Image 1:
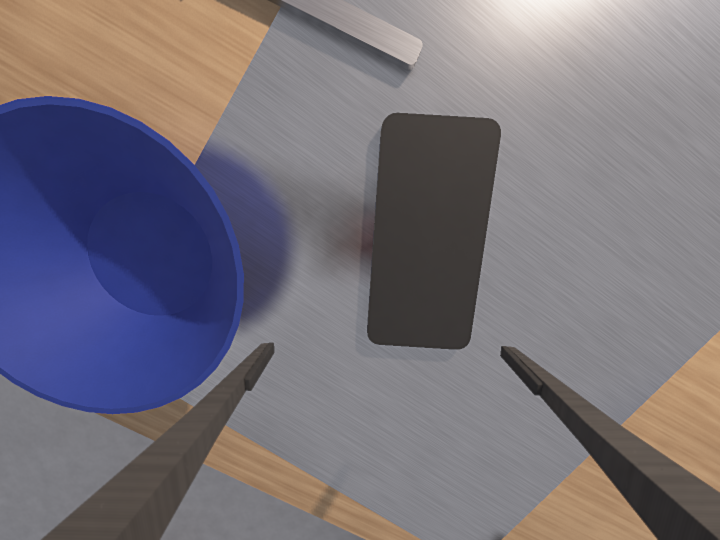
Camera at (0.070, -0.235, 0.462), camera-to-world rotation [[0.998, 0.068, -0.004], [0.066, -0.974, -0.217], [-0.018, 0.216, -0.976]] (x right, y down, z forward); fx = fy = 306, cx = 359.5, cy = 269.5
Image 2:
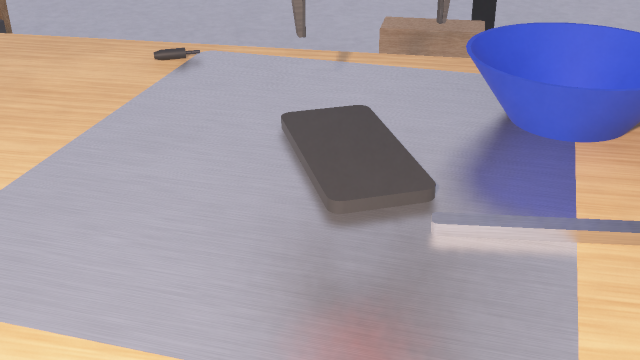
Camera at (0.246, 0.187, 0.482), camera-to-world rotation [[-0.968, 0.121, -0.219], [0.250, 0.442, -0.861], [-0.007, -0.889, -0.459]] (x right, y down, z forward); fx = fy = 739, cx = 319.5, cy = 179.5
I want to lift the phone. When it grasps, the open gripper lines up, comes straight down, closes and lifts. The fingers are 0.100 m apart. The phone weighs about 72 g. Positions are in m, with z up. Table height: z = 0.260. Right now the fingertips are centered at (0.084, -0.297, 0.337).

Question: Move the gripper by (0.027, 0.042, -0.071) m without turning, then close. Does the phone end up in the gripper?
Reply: Yes.

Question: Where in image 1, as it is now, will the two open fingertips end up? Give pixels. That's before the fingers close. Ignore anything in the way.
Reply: (349, 239) and (506, 240)

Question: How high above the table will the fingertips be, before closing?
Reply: 0.006 m
